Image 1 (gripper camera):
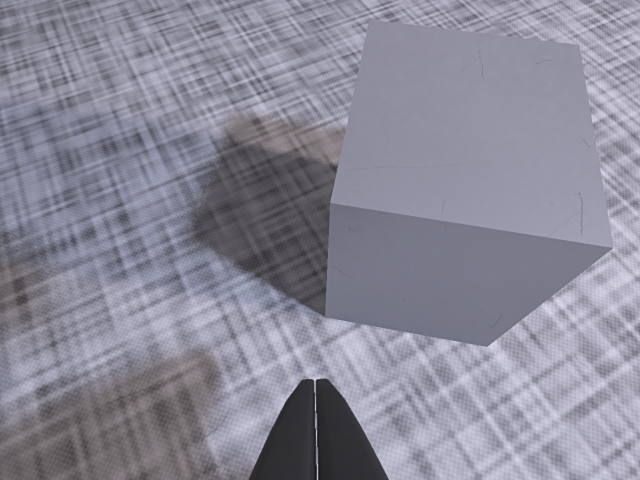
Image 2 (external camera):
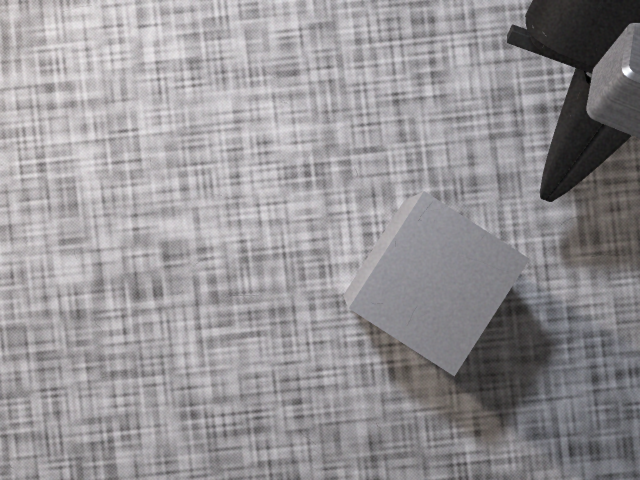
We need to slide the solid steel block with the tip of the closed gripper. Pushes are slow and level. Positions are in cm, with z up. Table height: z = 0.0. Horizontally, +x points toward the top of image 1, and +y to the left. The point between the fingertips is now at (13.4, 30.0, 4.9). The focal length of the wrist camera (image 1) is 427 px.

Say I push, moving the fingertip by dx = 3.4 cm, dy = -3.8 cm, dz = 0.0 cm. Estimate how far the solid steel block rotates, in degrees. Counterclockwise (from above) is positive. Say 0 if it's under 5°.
10
